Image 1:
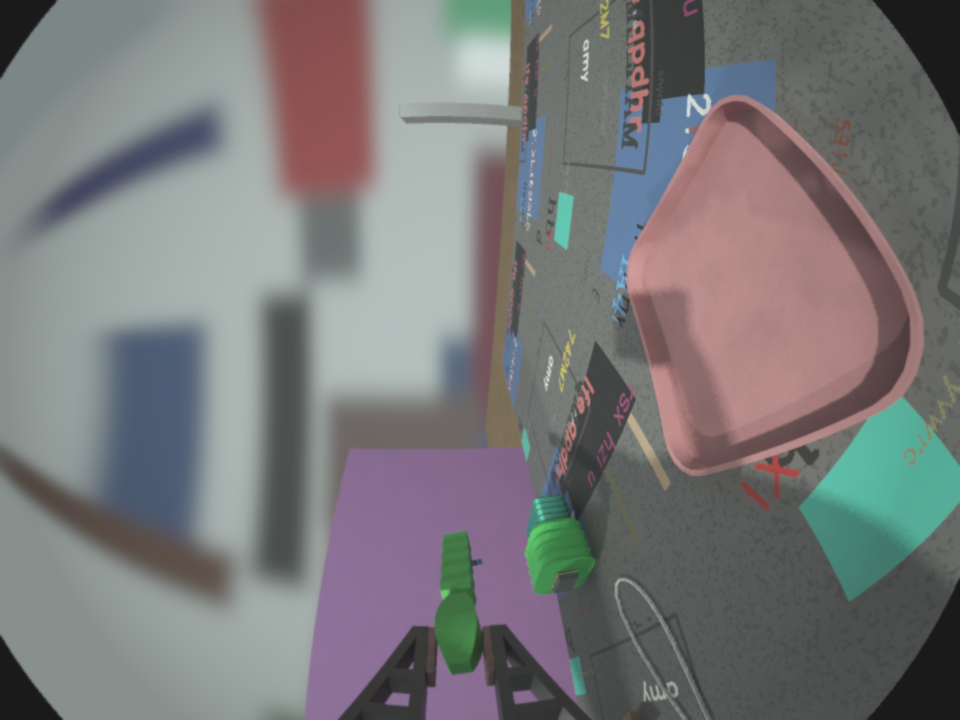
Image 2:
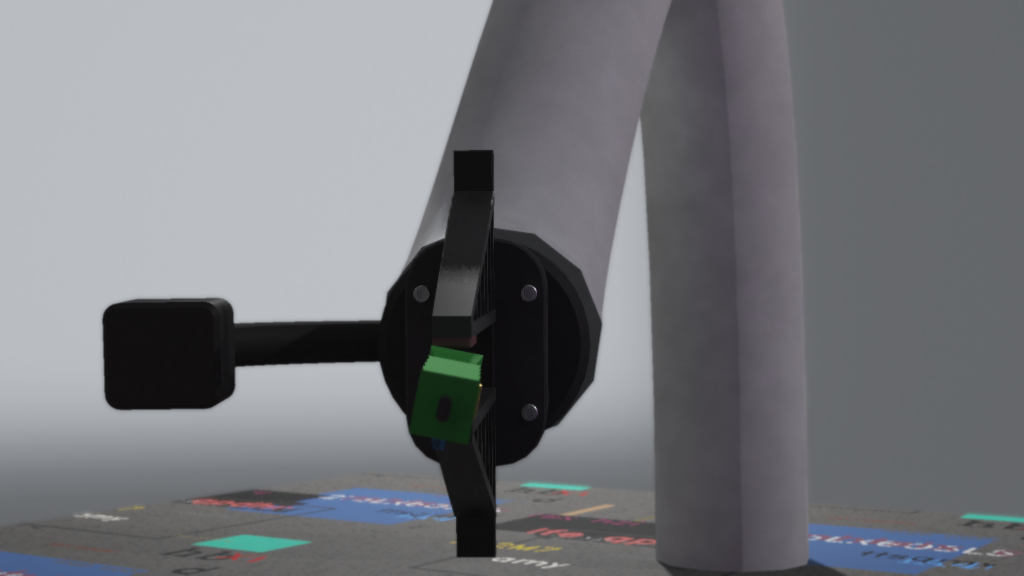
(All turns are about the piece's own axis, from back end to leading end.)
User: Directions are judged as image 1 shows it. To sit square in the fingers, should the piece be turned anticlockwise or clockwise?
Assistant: Clockwise
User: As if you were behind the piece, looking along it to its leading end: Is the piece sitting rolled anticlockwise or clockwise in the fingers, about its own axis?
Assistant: Anticlockwise
